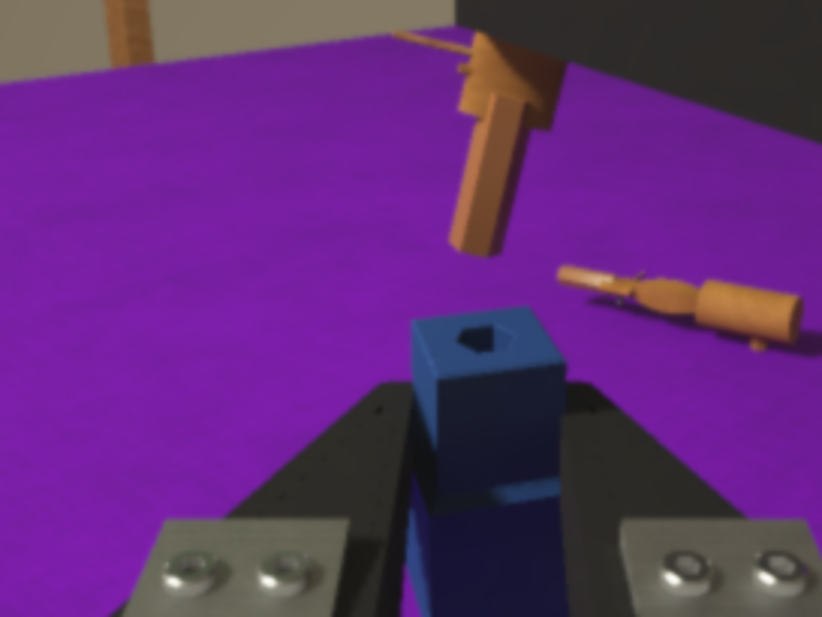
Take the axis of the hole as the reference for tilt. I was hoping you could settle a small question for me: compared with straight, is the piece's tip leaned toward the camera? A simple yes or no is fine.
Yes

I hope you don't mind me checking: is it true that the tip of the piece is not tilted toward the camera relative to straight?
No

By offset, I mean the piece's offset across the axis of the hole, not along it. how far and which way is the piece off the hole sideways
1.4 mm left

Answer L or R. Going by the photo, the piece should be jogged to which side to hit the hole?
R

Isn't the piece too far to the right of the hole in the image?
No

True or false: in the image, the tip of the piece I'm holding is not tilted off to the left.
False

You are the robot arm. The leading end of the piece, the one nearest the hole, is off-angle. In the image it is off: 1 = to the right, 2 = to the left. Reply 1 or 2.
2
